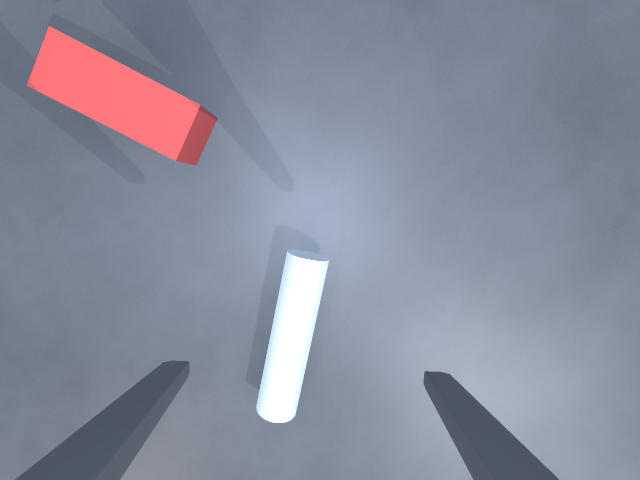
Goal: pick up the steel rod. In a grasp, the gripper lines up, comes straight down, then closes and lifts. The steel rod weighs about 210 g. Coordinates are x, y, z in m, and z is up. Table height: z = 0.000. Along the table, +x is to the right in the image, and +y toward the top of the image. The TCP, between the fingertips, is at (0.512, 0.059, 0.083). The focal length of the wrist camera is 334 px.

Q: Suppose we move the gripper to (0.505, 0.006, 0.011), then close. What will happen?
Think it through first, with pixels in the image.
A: Open fingertips: (234, 391) and (359, 396)
Their height above the table: 0.011 m
Way in: clear.
The fingers overlap it by 0.010 m from their tips.
Width at the pads: 0.020 m
Once gripped, the pads press on it head-on.
Weight: about 210 g
Center of mass: (291, 334), 0.032 m horizontally from the middle of where it's gripped
The pads can hold that.
Answer: It's held firmly, and lifts cleanly.
